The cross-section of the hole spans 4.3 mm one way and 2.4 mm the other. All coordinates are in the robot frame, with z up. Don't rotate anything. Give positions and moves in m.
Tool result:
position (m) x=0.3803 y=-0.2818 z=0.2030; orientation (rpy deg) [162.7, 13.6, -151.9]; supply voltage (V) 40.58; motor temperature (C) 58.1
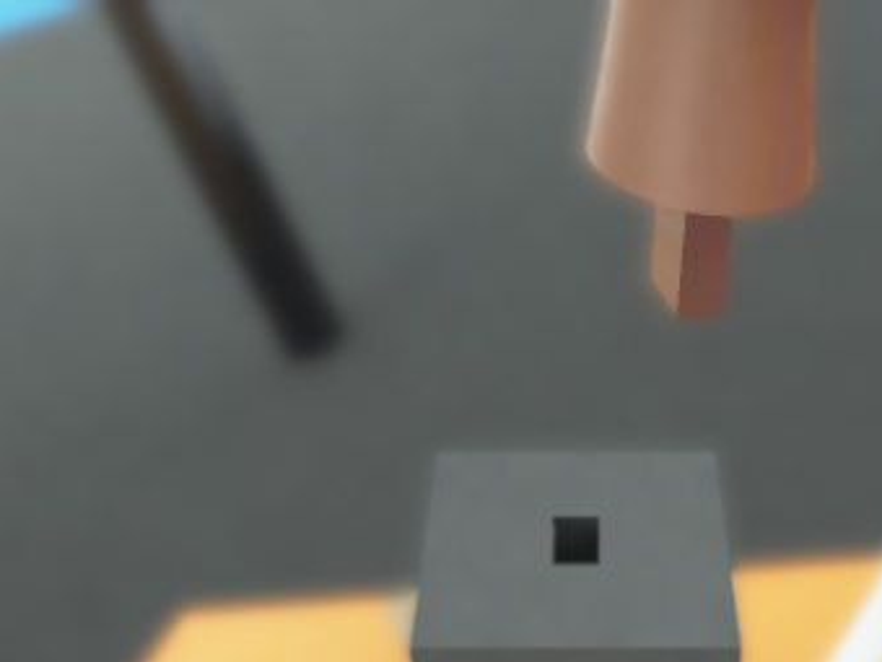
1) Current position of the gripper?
x=0.3803 y=-0.2818 z=0.2030
